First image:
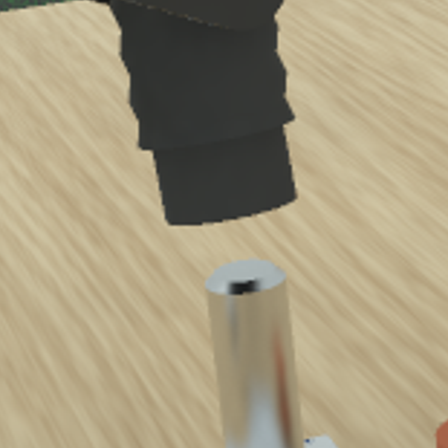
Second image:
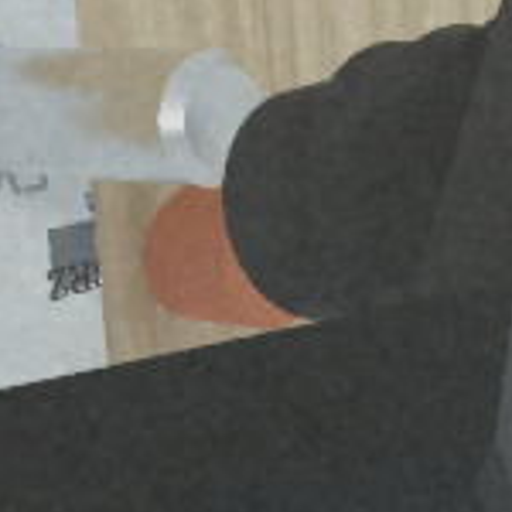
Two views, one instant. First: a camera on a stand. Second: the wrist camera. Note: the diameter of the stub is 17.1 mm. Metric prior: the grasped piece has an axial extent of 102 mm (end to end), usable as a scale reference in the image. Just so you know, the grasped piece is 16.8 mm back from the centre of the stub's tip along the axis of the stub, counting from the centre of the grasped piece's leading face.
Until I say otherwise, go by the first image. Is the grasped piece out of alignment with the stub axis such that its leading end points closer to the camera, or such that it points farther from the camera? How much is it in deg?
10.3° closer

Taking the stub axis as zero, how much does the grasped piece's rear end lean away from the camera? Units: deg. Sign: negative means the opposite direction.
10.3

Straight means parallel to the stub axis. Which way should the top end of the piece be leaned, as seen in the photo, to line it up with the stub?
Right

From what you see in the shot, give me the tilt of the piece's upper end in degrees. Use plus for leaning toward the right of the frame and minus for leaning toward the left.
-4.2°

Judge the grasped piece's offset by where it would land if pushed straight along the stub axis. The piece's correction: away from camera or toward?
Away from the camera.

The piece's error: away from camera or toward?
Toward the camera.
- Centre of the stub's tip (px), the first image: (244, 270)
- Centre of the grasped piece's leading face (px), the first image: (232, 210)
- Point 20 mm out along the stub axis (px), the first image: (234, 180)
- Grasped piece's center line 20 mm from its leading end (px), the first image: (213, 114)
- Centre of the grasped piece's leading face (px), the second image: (314, 203)
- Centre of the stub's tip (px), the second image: (226, 118)
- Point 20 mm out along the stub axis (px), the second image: (349, 124)
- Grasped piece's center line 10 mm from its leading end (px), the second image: (376, 192)
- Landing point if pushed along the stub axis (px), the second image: (212, 195)
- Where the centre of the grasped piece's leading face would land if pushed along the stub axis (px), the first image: (241, 286)
